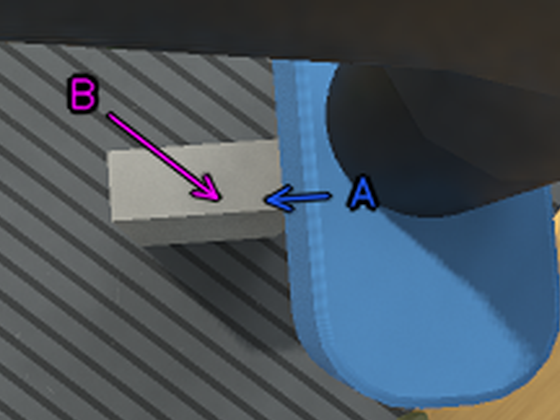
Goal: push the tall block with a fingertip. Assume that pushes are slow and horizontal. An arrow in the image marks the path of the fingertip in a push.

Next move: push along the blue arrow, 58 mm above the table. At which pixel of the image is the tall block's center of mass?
[207, 202]

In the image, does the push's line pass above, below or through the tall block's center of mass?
Through it

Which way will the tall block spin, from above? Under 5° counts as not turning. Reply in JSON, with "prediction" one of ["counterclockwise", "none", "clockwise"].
{"prediction": "none"}
